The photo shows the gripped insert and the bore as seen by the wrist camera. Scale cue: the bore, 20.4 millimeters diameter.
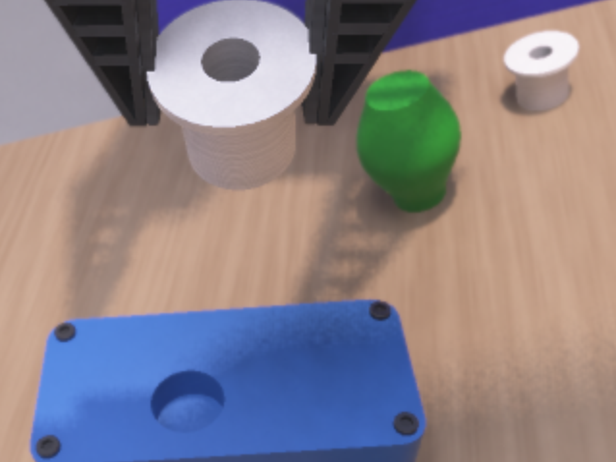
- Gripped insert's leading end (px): [241, 145]
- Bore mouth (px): [187, 400]
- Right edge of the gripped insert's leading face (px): [294, 136]
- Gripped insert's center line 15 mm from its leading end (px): [234, 87]
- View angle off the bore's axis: 35 degrees
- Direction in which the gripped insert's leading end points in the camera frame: [0.10, 0.43, 0.90]
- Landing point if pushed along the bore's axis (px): [256, 395]

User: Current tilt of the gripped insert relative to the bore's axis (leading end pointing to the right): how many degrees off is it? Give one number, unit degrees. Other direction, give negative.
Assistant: 4

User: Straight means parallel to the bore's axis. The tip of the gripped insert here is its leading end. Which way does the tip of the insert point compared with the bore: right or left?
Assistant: Right

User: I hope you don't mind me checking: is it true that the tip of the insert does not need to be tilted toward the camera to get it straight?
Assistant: No

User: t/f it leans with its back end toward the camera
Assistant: true
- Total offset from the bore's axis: 19 mm
